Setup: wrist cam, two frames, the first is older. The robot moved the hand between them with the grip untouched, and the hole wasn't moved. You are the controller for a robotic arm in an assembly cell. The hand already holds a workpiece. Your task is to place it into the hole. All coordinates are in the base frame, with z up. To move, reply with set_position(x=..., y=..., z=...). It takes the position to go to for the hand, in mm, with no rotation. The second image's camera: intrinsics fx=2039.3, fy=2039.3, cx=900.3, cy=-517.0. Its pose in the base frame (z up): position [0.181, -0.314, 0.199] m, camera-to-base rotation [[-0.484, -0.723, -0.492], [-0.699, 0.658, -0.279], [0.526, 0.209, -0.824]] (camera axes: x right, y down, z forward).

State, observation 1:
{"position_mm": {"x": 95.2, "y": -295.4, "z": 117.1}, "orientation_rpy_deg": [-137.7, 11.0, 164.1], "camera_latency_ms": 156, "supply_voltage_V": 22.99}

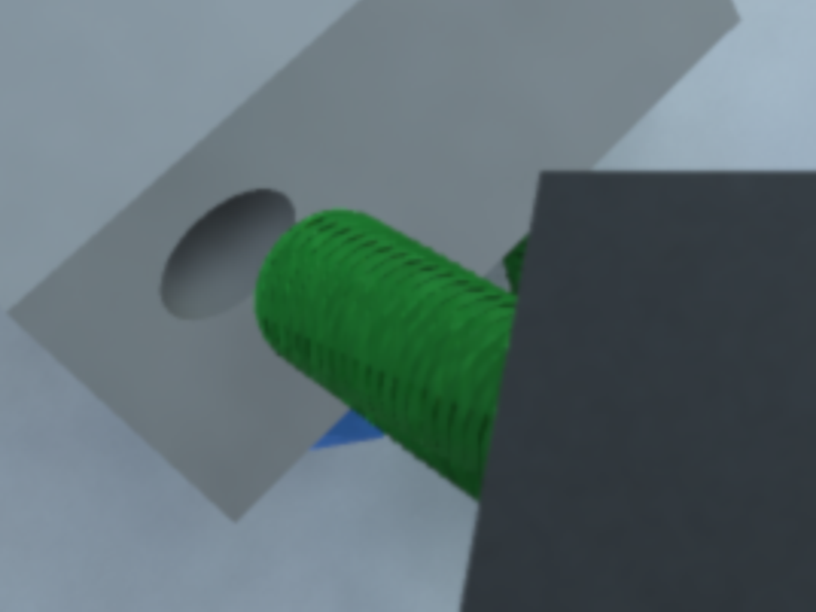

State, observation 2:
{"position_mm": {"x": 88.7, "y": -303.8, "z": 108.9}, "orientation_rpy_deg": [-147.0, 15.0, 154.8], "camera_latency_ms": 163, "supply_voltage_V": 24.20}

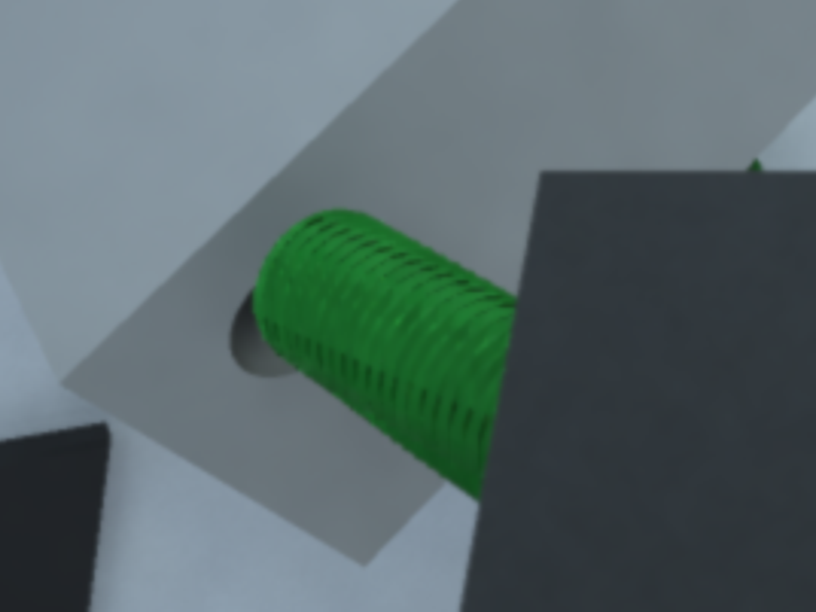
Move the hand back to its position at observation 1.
set_position(x=95.2, y=-295.4, z=117.1)
